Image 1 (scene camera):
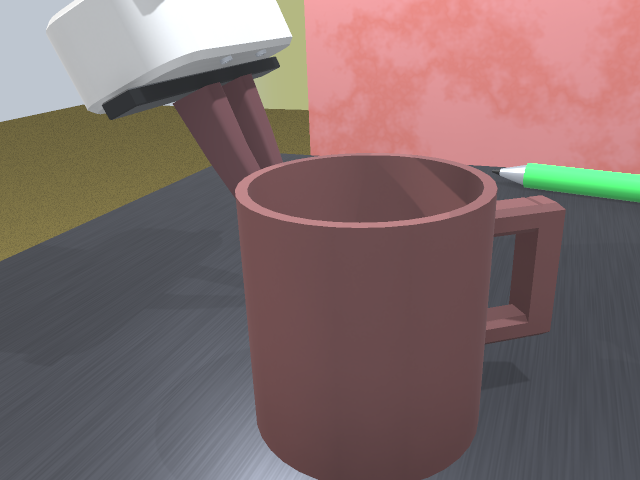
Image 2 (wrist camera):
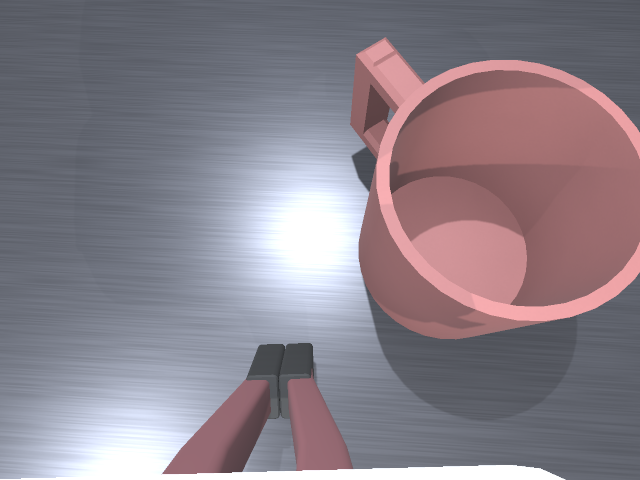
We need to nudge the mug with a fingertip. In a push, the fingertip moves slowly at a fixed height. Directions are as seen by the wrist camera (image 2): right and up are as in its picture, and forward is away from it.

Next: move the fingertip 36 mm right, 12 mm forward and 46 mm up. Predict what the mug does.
It slides, and turns clockwise by about 15° (seen from above).

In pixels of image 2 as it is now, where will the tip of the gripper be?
[376, 239]

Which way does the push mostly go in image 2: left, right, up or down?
up

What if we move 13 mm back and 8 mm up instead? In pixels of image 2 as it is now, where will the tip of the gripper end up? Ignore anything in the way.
[283, 348]
